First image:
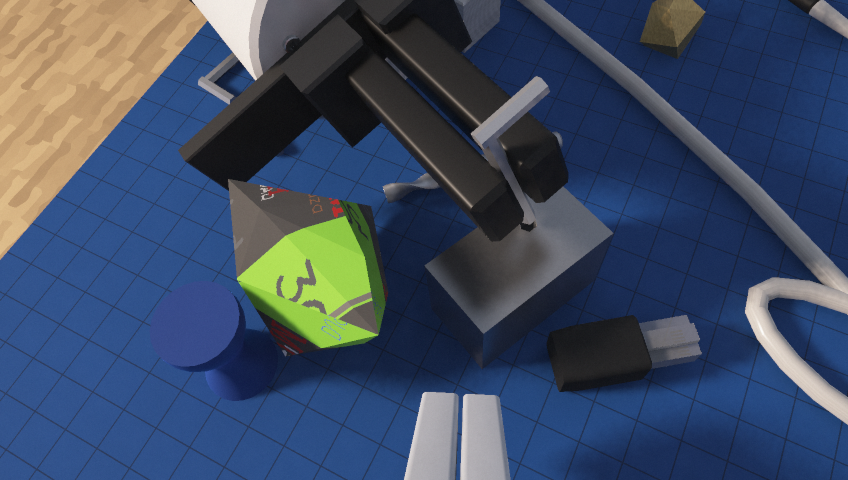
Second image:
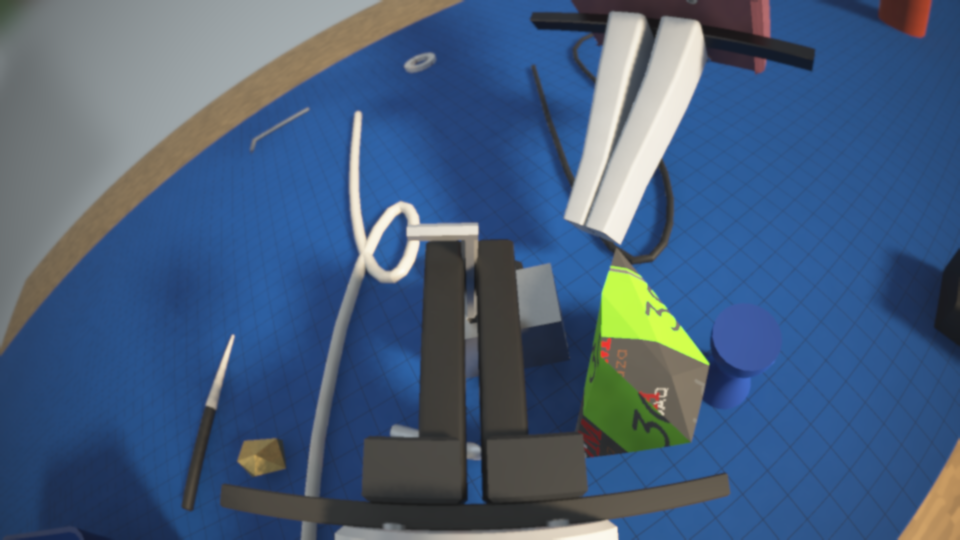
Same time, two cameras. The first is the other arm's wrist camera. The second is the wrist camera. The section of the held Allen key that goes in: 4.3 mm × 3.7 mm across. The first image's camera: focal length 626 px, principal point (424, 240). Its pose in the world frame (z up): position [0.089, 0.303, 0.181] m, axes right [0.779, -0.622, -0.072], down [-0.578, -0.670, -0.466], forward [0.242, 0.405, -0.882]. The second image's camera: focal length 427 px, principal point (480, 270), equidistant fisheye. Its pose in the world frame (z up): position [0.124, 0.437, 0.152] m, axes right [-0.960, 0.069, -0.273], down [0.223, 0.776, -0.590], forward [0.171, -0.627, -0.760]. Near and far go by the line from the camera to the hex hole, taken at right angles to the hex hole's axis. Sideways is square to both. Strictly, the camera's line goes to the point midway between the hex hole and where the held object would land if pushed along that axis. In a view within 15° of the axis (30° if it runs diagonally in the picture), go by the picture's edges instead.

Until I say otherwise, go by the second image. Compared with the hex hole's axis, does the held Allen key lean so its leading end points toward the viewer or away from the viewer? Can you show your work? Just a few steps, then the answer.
Leading end at (470, 313)
30 mm back along its center line: (469, 263)
If it were straight, that would be at (440, 259)
The difference has a component of 14.9 px toward the viewer
At about 2.59 px/mm, that's 14.9 / 2.59 = 5.8 mm
Its top leans asin(5.8 / 30) = 11° that way, so its leading end points away from the viewer
=> Away
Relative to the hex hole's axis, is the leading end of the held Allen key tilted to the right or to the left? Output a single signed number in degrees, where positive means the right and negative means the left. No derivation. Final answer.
-13
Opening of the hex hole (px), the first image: (527, 223)
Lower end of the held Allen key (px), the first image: (528, 217)
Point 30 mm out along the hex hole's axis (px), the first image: (537, 159)
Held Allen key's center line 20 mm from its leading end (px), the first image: (512, 185)
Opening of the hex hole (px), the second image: (473, 317)
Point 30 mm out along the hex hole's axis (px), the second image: (444, 265)
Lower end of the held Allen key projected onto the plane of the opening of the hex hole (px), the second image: (473, 317)
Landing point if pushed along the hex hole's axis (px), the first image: (527, 223)
